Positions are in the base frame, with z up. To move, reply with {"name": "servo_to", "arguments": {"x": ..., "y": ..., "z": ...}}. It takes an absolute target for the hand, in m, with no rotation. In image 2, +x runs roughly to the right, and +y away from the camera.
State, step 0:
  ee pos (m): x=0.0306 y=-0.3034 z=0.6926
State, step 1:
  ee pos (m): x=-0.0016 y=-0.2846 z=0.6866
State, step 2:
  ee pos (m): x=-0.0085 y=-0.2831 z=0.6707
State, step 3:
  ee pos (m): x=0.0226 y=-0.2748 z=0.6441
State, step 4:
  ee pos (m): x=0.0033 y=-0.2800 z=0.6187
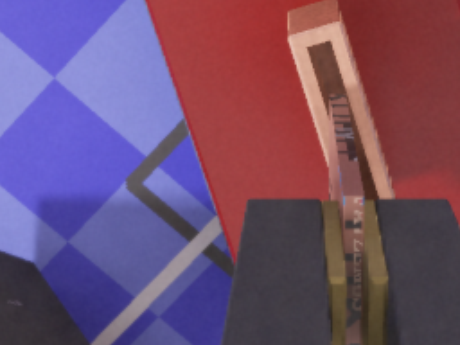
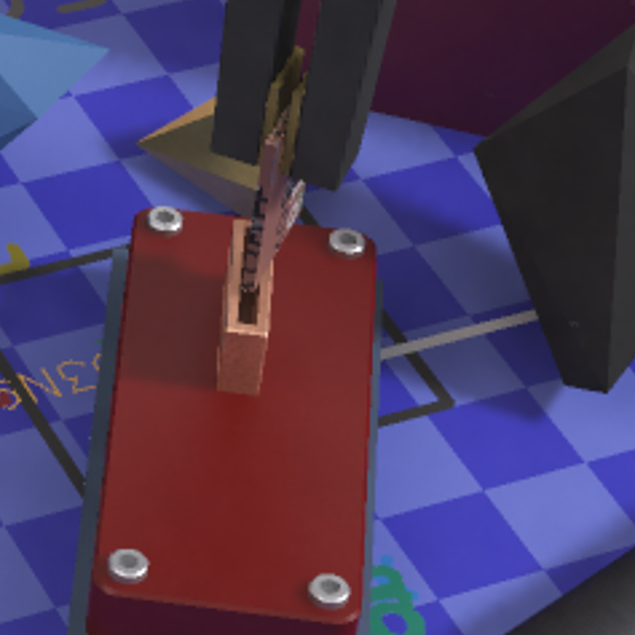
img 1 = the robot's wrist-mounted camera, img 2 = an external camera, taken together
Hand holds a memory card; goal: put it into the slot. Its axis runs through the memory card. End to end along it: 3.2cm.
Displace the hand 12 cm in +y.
{"name": "servo_to", "arguments": {"x": 0.0033, "y": -0.1600, "z": 0.6187}}

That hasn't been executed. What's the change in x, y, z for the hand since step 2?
x=0.0118 y=0.0031 z=-0.0520

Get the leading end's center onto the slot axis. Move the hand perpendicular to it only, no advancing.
{"name": "servo_to", "arguments": {"x": 0.0003, "y": -0.2857, "z": 0.6187}}
